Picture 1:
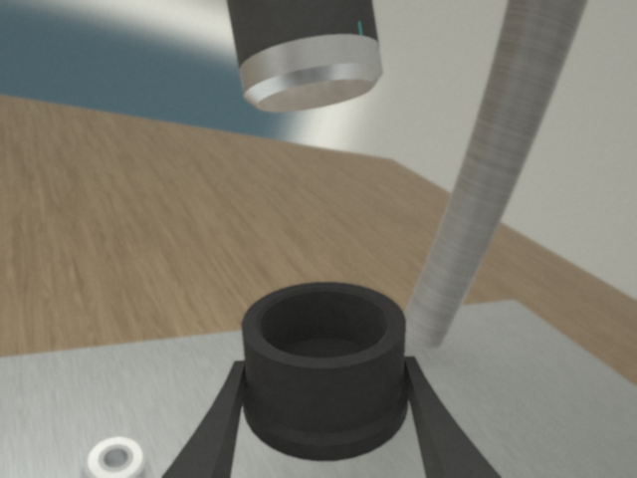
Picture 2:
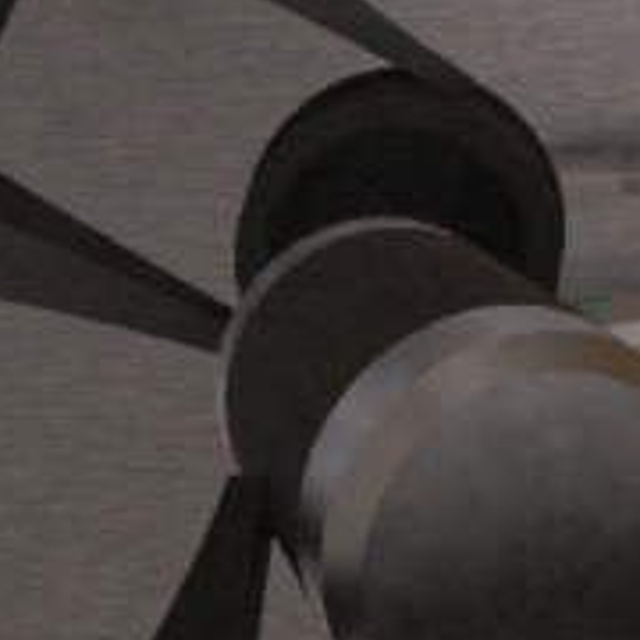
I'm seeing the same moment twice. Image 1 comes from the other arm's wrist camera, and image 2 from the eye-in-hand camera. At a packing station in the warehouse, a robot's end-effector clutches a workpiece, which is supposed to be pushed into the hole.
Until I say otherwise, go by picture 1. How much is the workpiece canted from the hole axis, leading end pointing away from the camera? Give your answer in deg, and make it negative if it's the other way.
-15
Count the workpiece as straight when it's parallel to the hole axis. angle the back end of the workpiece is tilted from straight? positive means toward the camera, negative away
-15°
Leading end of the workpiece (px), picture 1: (315, 97)
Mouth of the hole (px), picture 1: (323, 317)
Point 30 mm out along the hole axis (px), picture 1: (320, 192)
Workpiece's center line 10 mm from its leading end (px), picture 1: (306, 44)
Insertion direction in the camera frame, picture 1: [0.02, 0.93, 0.36]
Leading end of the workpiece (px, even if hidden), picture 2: (370, 369)
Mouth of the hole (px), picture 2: (397, 258)
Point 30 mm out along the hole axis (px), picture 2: (382, 322)
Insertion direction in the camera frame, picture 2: [-0.01, -0.11, 0.99]
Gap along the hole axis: 49.1 mm
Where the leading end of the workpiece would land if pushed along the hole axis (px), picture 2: (398, 253)
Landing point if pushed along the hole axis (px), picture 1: (320, 318)
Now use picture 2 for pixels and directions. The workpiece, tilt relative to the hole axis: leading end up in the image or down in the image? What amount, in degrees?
0°
